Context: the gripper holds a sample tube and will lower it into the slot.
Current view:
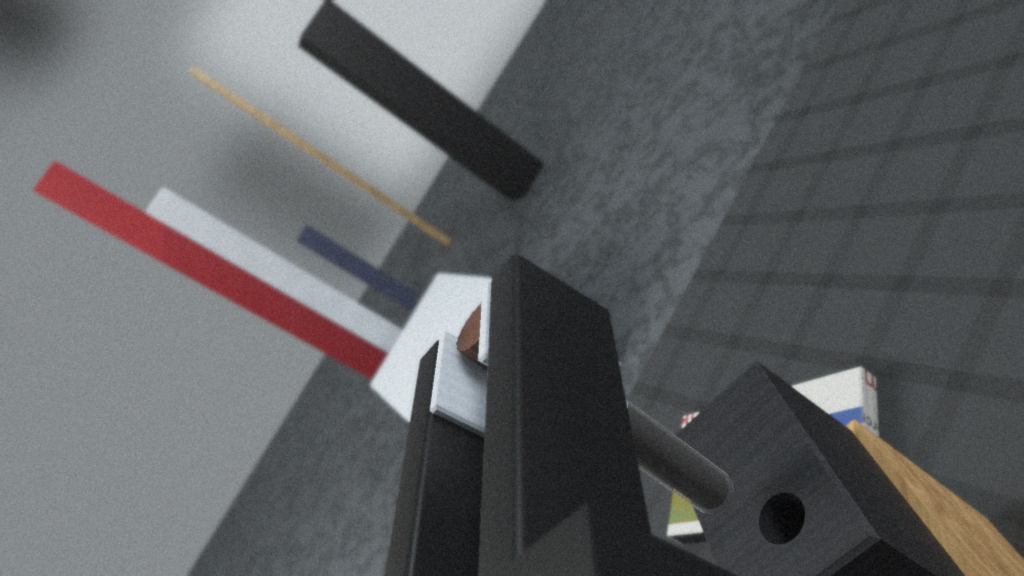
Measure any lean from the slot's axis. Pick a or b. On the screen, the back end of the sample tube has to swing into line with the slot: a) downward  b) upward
a

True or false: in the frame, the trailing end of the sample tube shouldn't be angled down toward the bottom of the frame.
False

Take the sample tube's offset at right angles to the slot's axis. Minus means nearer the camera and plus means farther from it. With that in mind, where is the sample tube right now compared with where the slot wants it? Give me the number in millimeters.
+8.4 mm

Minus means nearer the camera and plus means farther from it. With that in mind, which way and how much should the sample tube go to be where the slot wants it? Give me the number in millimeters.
-8.4 mm
